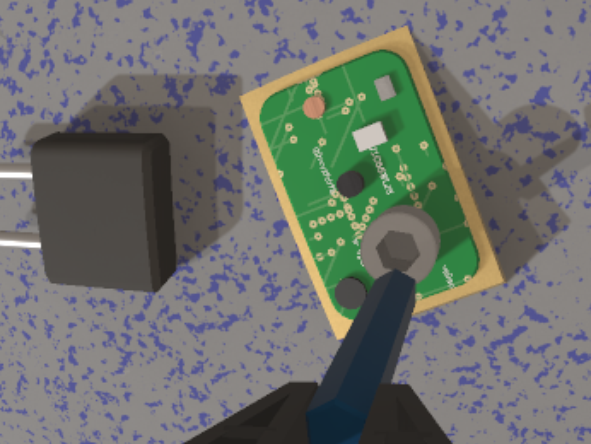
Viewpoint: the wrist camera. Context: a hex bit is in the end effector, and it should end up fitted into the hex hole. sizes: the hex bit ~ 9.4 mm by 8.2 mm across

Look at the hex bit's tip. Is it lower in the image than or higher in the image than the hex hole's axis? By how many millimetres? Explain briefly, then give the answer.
Tip at (396, 289), hex hole at (397, 251)
Gap along the axis ≈ 8.0 mm
Pushed straight in, it lands at (401, 280)
Its miss has a component of 29.2 px toward the bottom of the picture
Scale that way ≈ 4.59 px/mm
Offset = 29.2 / 4.59 = 6.4 mm
Answer: 6.4 mm lower

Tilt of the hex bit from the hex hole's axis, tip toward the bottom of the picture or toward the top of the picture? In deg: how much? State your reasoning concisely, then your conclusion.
Tip at (396, 289)
50 mm back along its center line: (349, 404)
If it were straight, that would be at (348, 384)
The difference has a component of 20.3 px toward the bottom of the picture
At about 6.85 px/mm, that's 20.3 / 6.85 = 3.0 mm
Its rear end leans asin(3.0 / 50) = 3° that way, so its tip points toward the top of the picture
Answer: 3° up

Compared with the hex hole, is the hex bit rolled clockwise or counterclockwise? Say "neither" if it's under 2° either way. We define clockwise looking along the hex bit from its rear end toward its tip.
Clockwise

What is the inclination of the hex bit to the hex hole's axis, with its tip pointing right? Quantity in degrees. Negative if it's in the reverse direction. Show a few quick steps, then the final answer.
Tip at (396, 289)
50 mm back along its center line: (349, 404)
If it were straight, that would be at (348, 384)
The difference has a component of 0.7 px left
At about 7.32 px/mm, that's 0.7 / 7.32 = 0.1 mm
Its rear end leans asin(0.1 / 50) = 0° that way
Answer: 0
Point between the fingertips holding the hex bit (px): (349, 400)
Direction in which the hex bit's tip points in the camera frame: [0.03, -0.26, 0.96]
